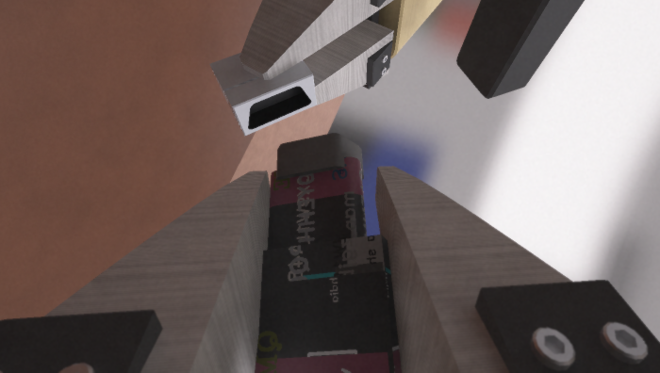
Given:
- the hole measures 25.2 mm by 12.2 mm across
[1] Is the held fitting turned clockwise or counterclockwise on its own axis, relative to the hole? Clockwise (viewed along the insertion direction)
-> counterclockwise

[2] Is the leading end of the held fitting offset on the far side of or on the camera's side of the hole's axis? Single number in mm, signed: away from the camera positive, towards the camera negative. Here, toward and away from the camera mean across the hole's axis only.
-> -12.9

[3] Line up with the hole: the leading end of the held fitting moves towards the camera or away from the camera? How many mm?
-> away, 12.9 mm

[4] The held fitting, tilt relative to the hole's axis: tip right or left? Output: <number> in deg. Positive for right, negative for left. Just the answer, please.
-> 27

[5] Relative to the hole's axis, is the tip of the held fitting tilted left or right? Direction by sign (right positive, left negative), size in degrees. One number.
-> 27
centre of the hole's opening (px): (278, 106)
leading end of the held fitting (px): (314, 147)
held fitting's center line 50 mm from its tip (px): (318, 349)
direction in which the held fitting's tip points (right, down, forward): [-0.07, -0.88, 0.46]
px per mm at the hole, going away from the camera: 1.8
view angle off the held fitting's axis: 62 degrees

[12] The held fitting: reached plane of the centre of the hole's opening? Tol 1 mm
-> no
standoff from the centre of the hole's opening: 30.2 mm
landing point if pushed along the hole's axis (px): (272, 79)
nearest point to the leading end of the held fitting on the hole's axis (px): (317, 170)
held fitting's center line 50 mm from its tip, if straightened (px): (420, 313)
